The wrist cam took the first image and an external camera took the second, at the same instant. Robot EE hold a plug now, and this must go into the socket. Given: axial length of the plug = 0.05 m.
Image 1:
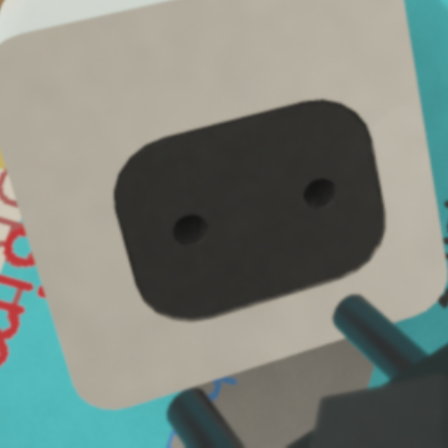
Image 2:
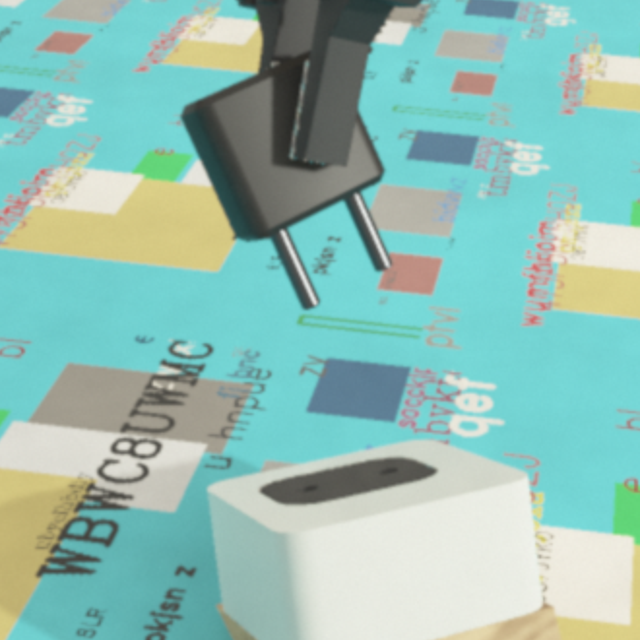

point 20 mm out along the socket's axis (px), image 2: [336, 391]

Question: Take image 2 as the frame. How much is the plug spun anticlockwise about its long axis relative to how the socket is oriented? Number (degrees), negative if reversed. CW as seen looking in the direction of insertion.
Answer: 3.1
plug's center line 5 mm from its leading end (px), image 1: [292, 381]
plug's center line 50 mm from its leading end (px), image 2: [253, 77]

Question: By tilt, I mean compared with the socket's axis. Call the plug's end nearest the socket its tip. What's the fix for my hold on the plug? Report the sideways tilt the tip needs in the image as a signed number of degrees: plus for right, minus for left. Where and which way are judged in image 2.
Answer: -17.1°

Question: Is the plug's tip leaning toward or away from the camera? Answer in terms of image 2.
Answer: It's leaning away from the camera.

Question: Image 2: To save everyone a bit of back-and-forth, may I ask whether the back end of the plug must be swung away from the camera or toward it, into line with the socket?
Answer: Away

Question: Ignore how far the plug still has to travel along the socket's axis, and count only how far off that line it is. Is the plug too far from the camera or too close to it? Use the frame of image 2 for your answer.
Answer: Too close to the camera, by 4.5 mm.

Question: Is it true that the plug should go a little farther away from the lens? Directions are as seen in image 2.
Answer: Yes
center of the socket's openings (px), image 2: [347, 479]
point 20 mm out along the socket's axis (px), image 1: [279, 282]
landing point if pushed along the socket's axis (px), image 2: [372, 481]

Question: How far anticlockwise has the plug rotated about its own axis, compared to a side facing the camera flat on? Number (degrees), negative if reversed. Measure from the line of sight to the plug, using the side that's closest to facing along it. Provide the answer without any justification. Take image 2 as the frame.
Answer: 21.1
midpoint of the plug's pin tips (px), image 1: [270, 355]
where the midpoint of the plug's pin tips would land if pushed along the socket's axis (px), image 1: [222, 181]
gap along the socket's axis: 43.0 mm
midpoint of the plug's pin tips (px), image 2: [349, 287]
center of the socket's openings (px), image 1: [256, 211]

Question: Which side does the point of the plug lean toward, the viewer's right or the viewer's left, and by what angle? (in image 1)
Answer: The viewer's left, 16.8°

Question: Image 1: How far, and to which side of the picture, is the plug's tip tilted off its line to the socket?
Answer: 16.8° to the left

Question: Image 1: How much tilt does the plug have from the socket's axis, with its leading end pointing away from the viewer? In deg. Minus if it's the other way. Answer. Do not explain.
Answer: -4.2

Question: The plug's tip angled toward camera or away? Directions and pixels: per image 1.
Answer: toward
